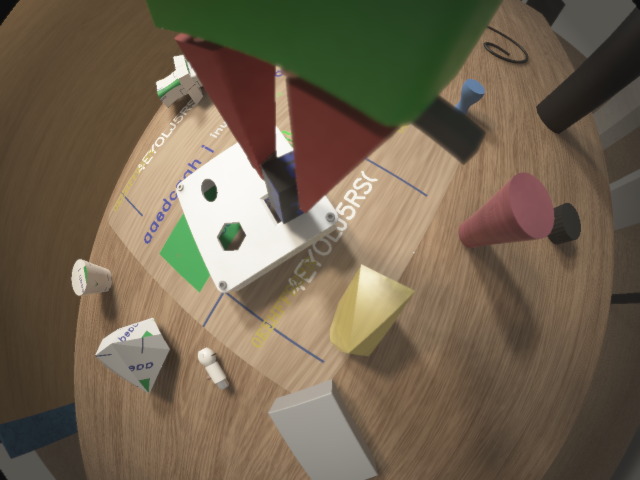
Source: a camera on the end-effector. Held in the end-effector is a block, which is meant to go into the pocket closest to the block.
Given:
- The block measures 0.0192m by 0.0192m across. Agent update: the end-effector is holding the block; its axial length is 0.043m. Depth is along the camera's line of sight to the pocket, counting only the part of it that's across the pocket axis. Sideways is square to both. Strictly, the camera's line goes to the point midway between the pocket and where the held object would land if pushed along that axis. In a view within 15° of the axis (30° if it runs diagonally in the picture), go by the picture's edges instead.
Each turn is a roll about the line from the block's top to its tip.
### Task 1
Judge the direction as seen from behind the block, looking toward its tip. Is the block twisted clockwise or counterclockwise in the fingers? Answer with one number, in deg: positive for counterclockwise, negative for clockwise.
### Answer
-19
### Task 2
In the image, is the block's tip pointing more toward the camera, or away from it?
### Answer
Away
